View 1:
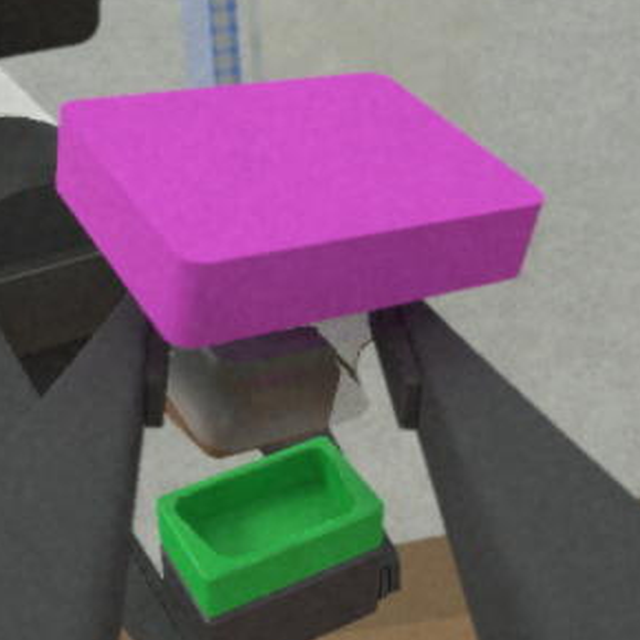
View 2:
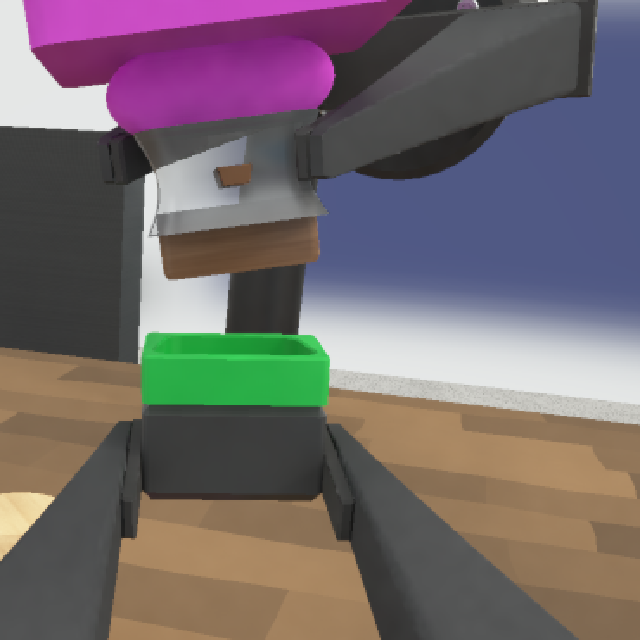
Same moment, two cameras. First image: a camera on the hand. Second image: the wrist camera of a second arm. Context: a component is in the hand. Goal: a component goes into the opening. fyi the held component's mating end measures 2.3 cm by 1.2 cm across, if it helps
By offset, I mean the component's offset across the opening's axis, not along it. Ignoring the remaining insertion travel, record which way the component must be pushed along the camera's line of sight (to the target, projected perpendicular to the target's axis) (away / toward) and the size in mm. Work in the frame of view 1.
Toward, 4 mm
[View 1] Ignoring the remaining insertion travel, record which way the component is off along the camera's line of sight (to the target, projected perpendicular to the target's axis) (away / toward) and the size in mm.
Away, 4 mm
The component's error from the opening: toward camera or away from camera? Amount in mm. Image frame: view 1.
Away from camera, 4 mm.
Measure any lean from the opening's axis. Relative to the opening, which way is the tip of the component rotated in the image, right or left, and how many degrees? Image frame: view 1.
Left, 9 degrees
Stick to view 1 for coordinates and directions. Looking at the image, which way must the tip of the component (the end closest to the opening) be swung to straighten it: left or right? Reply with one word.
right
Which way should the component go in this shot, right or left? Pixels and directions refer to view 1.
It should go right.
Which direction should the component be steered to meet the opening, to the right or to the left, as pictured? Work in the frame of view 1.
It should be steered to the right.
